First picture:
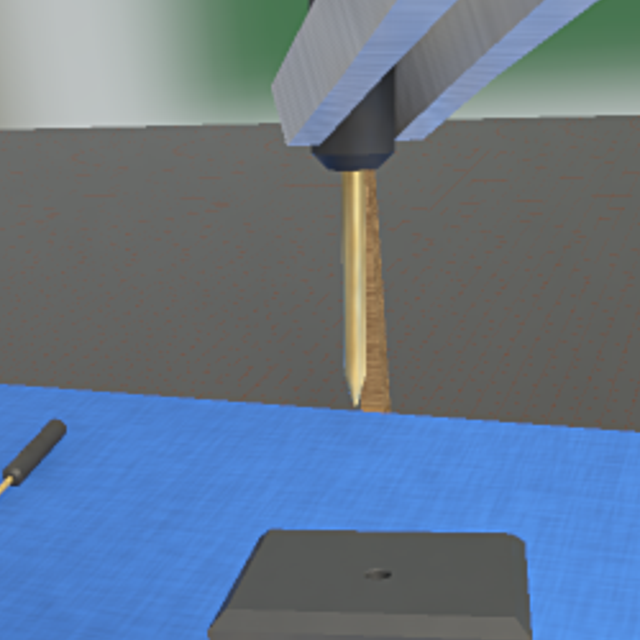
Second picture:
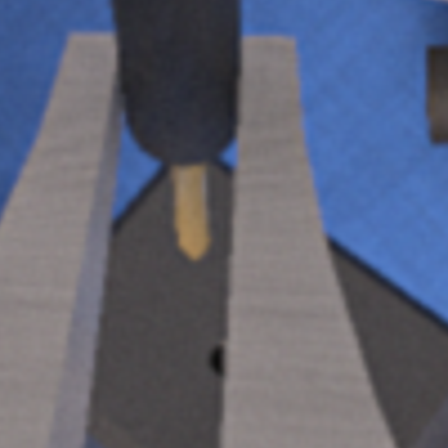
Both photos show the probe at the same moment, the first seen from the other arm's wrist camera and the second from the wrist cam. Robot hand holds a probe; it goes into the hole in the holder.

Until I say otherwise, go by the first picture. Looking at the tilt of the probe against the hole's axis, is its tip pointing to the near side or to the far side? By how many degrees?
Far side, 1.2°

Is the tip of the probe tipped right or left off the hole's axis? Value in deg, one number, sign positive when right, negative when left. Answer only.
-1.1

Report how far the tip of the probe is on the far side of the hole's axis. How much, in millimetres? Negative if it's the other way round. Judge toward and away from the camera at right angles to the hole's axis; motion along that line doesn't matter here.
-1
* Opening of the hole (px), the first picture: (377, 574)
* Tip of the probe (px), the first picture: (355, 405)
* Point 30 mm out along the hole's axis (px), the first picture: (372, 360)
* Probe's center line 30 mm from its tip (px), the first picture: (353, 170)
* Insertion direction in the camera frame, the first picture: [0.04, 0.96, 0.29]
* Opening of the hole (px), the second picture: (225, 358)
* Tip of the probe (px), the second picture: (195, 258)
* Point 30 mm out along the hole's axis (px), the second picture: (218, 239)
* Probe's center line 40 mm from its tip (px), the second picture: (180, 68)
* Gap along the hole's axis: 24 mm
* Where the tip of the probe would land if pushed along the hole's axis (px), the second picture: (203, 351)
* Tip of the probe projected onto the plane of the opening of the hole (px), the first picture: (360, 576)
